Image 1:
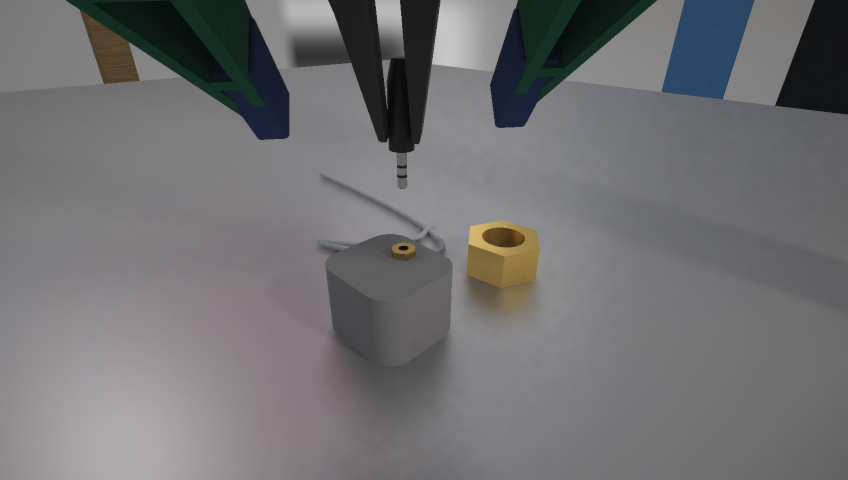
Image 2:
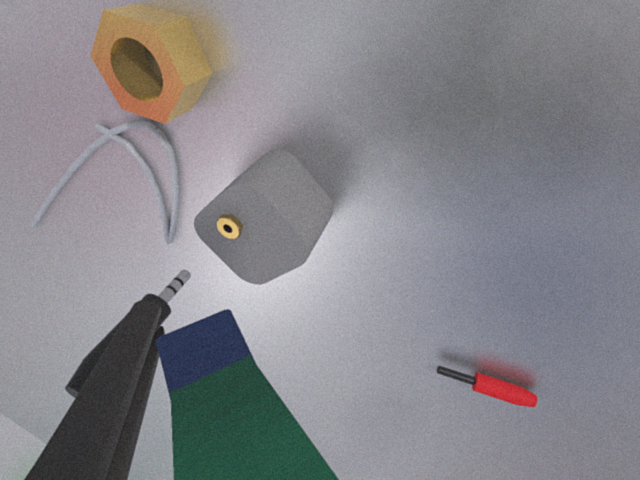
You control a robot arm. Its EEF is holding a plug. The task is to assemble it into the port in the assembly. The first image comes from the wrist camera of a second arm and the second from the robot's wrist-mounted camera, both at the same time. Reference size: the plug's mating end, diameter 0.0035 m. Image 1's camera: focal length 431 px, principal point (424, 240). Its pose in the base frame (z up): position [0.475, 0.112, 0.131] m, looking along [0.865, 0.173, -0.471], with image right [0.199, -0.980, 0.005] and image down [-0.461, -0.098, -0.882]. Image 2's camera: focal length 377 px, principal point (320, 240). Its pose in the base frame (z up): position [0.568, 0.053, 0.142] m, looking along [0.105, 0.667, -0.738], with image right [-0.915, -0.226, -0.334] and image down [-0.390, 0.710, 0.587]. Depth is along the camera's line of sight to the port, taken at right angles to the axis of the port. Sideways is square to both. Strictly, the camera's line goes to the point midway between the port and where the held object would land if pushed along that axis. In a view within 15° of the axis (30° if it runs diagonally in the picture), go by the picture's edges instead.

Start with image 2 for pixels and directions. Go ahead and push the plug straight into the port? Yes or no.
Yes. It's lined up and straight, so slide it straight in.
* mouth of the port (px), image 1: (403, 248)
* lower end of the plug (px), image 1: (402, 187)
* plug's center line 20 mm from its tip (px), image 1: (401, 131)
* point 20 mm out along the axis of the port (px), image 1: (402, 199)
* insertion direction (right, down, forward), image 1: [0.00, 0.88, 0.47]
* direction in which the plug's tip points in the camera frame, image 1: [-0.01, 0.88, 0.47]
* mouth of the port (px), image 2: (227, 228)
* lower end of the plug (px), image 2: (187, 272)
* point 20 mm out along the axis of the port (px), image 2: (195, 263)
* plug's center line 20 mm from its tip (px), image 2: (143, 320)
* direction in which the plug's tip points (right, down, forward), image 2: [0.33, -0.59, 0.74]
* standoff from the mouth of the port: 24.5 mm
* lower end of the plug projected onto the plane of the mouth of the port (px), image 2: (227, 228)
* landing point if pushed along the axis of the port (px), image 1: (403, 248)
